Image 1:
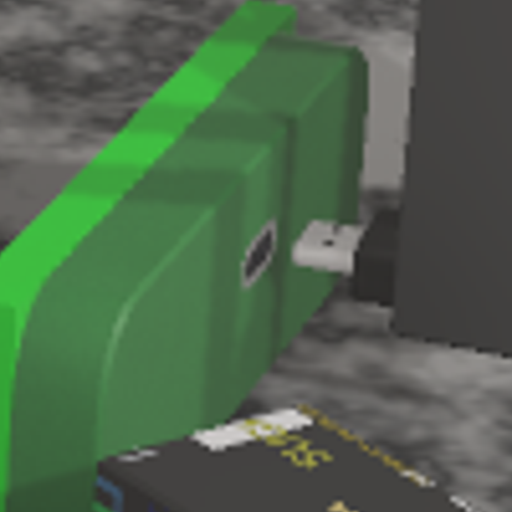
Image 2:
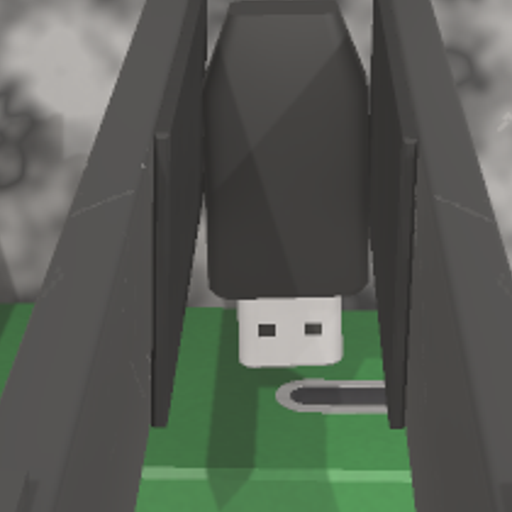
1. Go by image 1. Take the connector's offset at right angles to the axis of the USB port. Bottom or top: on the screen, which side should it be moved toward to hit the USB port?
bottom
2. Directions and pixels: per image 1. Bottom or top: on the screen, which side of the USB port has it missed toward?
top
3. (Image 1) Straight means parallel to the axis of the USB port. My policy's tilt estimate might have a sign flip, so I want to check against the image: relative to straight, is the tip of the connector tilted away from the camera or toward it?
The tip is tilted toward the camera.
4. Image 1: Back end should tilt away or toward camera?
toward
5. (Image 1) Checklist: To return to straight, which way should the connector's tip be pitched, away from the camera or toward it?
The tip should be pitched 2° away from the camera.
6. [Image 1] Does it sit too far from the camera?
Yes.
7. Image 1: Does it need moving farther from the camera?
No.
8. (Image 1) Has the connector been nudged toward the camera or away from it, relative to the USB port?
Away from it
